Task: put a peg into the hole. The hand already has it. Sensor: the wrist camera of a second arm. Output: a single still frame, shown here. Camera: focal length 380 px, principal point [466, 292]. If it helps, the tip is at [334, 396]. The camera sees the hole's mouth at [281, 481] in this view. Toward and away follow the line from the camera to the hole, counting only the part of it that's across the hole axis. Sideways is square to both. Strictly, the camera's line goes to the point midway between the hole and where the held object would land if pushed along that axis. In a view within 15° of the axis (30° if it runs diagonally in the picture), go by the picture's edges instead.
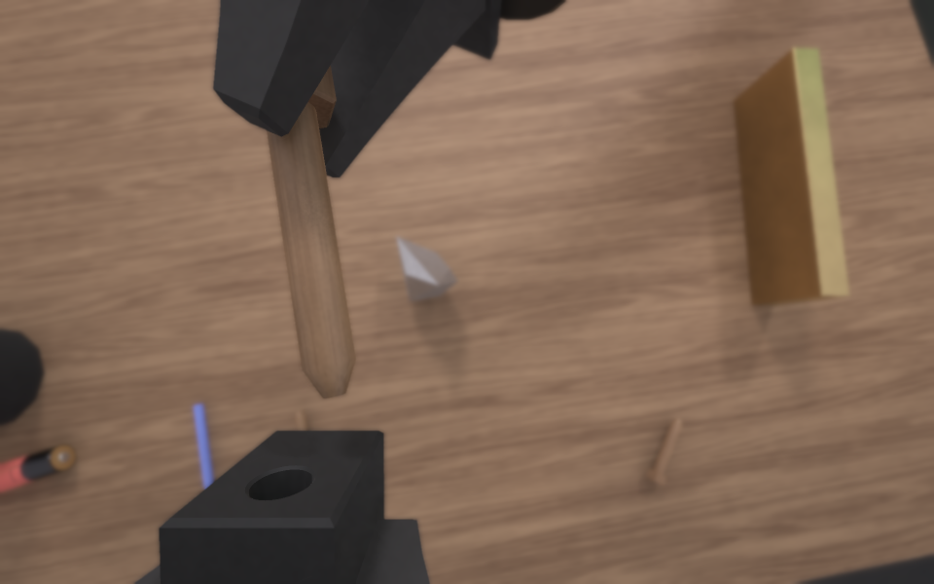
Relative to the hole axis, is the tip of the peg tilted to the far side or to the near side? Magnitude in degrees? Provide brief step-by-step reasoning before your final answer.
If it were straight, the peg would be seen about 73° from end-on
It's seen about 84° from end-on
Its back end leans 84 - 73 = 11° to the far side, so its tip points to the near side
Final answer: 11° to the near side

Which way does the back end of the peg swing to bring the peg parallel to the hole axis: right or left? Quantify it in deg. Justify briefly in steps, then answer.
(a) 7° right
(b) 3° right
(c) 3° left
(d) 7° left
Tip at [334, 396]
30 mm back along its center line: [302, 188]
If it were straight, that would be at [331, 175]
The difference has a component of 27.7 px left
At about 7.73 px/mm, that's 27.7 / 7.73 = 3.6 mm
Its back end leans asin(3.6 / 30) = 7° that way, so its tip points right
Final answer: a

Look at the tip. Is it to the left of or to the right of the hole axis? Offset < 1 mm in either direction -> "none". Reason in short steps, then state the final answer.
Tip at [334, 396], hole at [281, 481]
Gap along the axis ≈ 10.6 mm
Pushed straight in, it lands at [335, 471]
Its miss has a component of 55.0 px right
Scale that way ≈ 8.12 px/mm
Offset = 55.0 / 8.12 = 6.8 mm
Final answer: right

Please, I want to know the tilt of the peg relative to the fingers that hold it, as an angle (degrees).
35

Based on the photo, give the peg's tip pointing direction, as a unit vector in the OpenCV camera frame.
[0.19, 0.98, -0.09]
